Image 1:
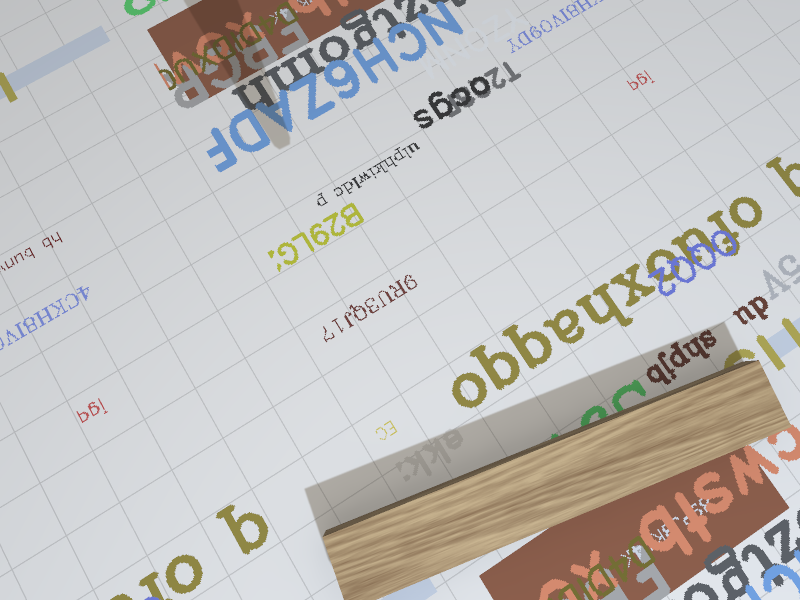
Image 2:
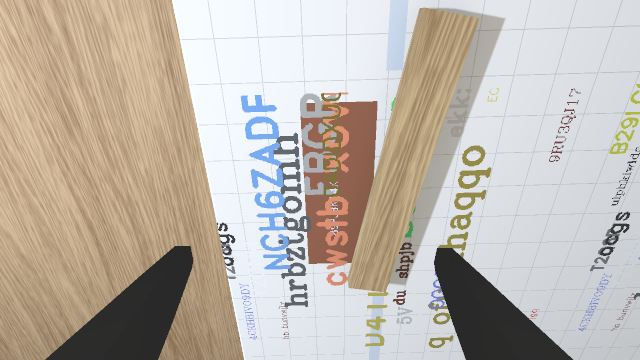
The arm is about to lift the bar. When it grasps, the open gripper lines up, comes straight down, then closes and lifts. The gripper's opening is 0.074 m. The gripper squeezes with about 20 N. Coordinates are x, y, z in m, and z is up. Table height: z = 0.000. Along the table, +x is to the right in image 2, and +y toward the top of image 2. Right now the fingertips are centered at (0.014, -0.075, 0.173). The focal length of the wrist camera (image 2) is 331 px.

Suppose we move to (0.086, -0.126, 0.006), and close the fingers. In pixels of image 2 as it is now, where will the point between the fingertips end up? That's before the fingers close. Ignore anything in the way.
(403, 170)

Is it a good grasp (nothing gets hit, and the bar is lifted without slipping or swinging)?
Yes
